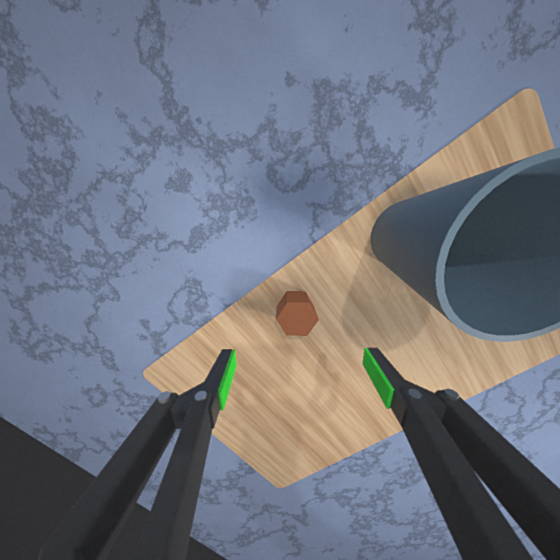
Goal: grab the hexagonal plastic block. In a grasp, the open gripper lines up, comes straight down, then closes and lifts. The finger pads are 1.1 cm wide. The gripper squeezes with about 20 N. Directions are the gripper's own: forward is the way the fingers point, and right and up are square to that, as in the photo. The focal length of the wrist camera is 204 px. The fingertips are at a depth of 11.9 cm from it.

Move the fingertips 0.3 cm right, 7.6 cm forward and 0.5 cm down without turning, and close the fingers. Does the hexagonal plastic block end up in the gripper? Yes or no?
Yes

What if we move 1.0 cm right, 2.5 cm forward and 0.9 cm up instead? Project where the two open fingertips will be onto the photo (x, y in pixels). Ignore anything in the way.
(257, 321) and (365, 320)

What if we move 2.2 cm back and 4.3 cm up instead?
(216, 306) and (395, 304)
